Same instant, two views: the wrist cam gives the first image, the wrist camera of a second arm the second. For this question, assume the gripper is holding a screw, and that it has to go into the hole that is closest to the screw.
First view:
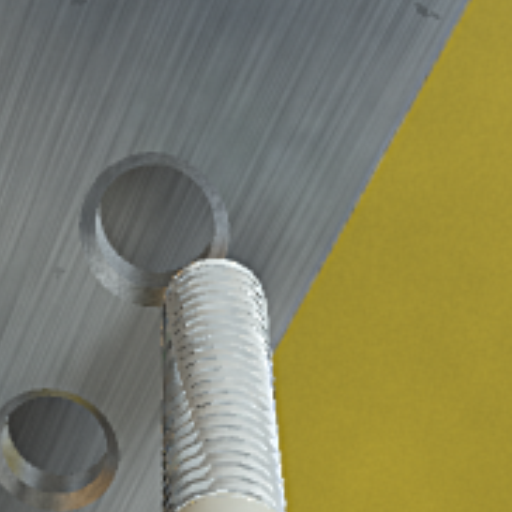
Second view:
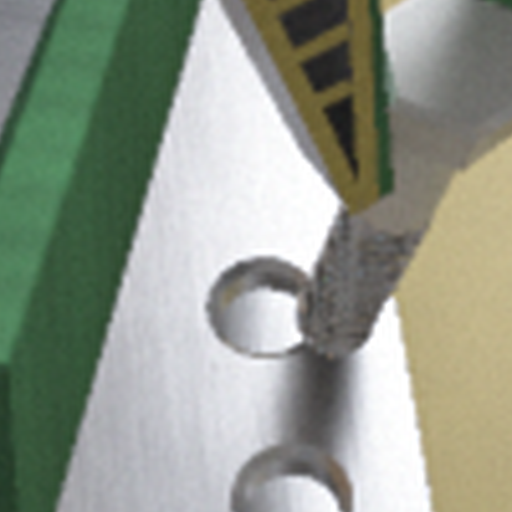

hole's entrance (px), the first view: x=154, y=232
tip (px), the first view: x=214, y=304
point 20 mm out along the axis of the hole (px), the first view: x=140, y=299
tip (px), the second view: x=334, y=318
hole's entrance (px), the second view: x=264, y=306
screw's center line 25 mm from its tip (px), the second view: x=369, y=244
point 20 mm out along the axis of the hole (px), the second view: x=267, y=231
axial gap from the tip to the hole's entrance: 1 mm
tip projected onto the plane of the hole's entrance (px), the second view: x=334, y=322
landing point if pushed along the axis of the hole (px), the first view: x=214, y=300

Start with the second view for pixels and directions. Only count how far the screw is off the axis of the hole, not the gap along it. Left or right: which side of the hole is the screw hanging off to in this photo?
right

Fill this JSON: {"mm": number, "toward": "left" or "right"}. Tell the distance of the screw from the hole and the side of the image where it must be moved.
{"mm": 10, "toward": "left"}

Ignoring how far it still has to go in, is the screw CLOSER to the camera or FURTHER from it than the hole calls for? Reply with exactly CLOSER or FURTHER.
CLOSER

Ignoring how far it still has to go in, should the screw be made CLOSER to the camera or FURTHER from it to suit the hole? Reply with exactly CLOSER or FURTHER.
FURTHER

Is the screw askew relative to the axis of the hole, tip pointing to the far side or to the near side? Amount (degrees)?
6 degrees to the far side

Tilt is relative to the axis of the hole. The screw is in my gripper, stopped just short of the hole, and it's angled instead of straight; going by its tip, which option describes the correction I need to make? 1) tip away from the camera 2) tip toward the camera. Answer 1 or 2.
2

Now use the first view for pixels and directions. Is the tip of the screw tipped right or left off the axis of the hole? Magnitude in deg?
5 degrees left

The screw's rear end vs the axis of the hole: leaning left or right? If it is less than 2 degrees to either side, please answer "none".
right
